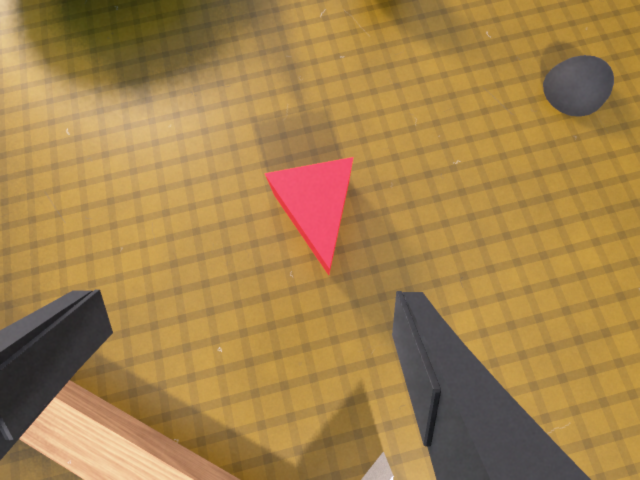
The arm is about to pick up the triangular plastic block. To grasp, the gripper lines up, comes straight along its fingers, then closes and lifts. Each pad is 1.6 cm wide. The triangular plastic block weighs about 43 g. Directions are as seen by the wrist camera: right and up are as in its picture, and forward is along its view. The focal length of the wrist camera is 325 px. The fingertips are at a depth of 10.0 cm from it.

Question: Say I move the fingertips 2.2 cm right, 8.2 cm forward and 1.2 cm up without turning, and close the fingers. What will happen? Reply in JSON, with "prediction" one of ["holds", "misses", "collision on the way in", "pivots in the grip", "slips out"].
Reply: {"prediction": "holds"}

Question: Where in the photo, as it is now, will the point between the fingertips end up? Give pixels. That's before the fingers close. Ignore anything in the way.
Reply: (321, 257)

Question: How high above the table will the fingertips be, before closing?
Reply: 1.8 cm
